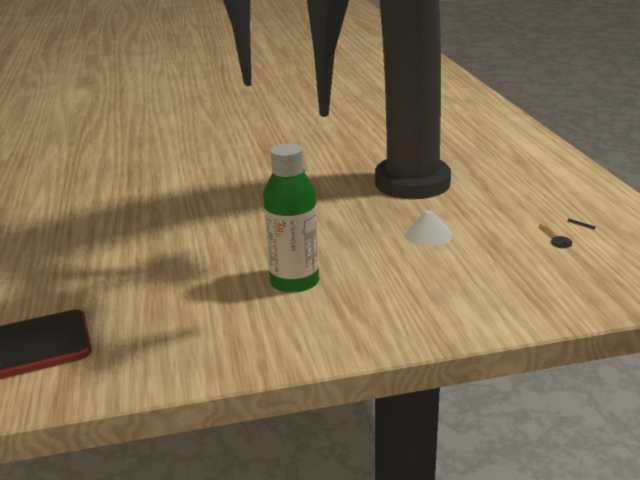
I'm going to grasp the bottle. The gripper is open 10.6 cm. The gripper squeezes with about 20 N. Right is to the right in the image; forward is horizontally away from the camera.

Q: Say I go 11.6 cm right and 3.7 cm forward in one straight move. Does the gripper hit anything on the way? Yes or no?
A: No
